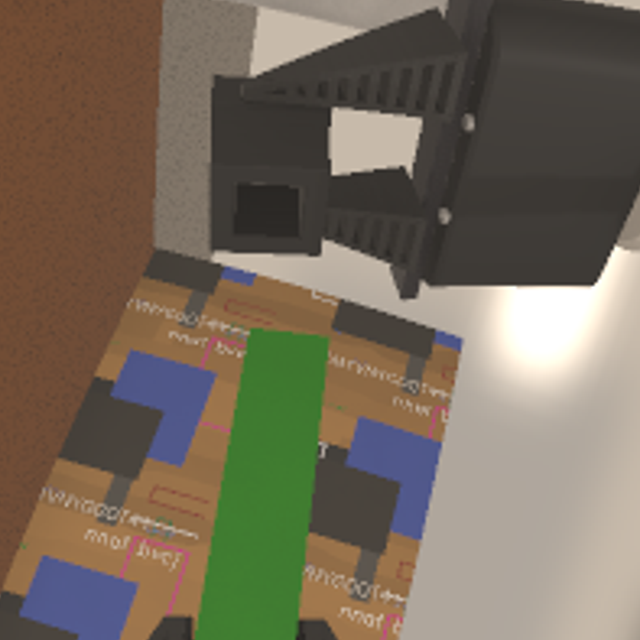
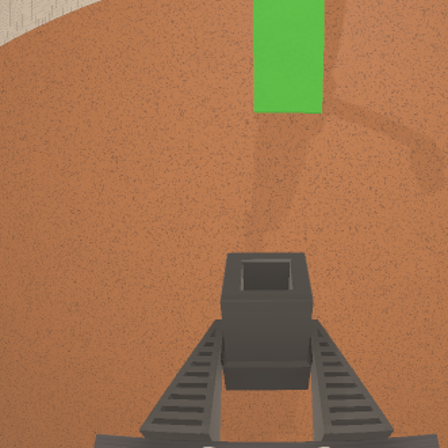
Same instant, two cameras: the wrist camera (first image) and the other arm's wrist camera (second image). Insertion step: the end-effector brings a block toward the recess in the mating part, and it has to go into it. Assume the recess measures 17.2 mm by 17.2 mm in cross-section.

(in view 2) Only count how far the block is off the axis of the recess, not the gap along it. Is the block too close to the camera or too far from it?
Too close
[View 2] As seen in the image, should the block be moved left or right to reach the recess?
Left
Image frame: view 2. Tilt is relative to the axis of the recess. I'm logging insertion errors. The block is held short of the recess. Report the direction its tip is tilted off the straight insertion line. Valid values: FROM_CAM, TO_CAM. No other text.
TO_CAM
